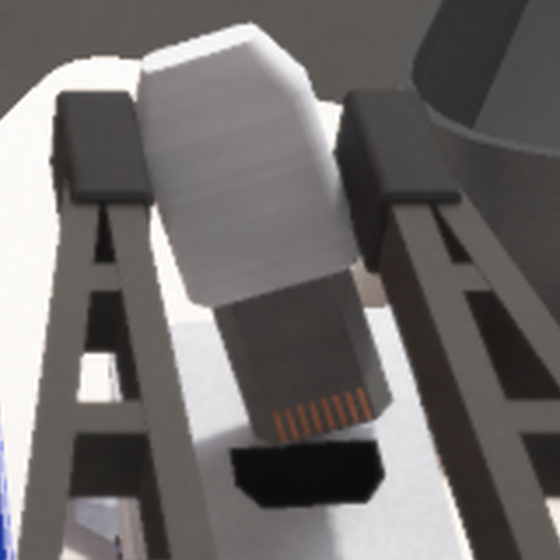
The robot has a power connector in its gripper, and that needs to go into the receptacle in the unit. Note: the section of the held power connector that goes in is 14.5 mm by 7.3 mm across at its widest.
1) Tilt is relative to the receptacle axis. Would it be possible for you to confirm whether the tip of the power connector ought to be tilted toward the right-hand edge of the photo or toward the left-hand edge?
It ought to be tilted toward the left-hand edge.

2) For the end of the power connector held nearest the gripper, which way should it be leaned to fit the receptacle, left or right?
right

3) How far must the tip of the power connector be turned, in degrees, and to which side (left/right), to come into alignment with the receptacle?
19 degrees, left

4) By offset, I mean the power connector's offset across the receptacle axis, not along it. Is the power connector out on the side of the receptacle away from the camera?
Yes

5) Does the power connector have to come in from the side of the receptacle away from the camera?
Yes

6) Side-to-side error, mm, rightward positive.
1 mm

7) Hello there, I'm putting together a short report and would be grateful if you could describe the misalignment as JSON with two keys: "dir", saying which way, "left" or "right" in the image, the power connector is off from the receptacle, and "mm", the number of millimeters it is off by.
{"dir": "right", "mm": 1}

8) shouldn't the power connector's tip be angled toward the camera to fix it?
no
